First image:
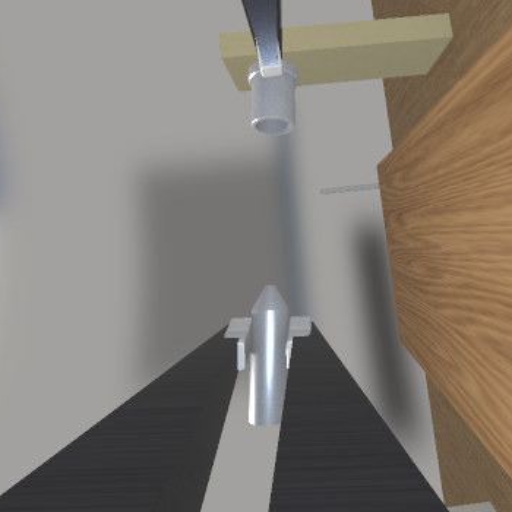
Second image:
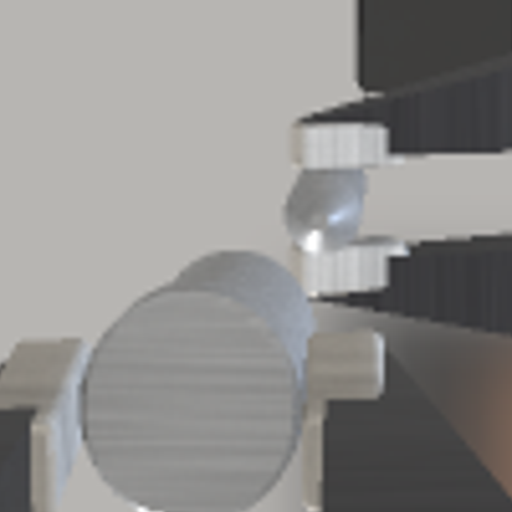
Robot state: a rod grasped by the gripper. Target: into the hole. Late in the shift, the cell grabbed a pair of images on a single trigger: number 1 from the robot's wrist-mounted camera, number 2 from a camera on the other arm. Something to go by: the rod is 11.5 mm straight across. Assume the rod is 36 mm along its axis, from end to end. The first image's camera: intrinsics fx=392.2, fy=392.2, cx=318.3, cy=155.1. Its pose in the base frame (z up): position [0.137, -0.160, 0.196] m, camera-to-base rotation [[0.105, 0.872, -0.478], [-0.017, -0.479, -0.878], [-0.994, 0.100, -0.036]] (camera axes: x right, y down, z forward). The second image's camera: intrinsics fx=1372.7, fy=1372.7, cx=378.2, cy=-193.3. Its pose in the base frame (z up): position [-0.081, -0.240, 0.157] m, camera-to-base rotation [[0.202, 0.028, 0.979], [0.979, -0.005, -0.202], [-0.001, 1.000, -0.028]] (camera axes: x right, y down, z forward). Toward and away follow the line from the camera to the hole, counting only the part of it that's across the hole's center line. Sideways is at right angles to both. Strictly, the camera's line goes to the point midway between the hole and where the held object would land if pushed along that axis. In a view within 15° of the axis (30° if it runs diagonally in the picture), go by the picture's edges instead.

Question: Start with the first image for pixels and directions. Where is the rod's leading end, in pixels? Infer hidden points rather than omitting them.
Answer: (270, 285)

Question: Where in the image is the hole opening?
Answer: (273, 126)

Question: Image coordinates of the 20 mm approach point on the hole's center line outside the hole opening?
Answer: (273, 178)

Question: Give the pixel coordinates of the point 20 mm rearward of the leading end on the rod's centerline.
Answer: (269, 355)

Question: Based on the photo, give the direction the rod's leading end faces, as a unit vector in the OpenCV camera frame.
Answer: [-0.02, -0.95, 0.31]

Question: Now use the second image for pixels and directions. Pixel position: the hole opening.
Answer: (235, 331)

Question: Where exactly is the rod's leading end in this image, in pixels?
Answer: (320, 223)

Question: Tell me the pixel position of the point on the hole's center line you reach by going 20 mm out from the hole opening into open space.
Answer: (264, 283)

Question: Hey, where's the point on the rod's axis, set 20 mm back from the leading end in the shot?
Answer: (327, 199)

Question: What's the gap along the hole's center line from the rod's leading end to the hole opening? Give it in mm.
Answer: 56.2 mm

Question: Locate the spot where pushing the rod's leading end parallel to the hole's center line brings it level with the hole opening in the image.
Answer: (260, 334)

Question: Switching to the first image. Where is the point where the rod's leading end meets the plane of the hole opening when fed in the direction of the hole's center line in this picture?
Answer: (271, 124)

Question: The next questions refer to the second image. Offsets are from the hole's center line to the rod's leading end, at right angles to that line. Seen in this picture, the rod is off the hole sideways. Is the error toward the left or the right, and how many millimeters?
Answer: Toward the right, 2.3 mm

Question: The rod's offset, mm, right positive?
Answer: 2.3 mm

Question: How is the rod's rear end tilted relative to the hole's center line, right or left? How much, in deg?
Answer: 2 deg left

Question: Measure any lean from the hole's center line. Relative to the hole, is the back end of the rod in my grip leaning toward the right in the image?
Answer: No

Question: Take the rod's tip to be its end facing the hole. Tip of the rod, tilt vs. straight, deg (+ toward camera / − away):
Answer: 2°

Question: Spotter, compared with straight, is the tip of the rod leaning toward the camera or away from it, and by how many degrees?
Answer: Toward the camera, 2°

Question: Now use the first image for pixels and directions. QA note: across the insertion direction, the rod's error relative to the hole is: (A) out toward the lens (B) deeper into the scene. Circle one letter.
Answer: A

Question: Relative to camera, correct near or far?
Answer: Far
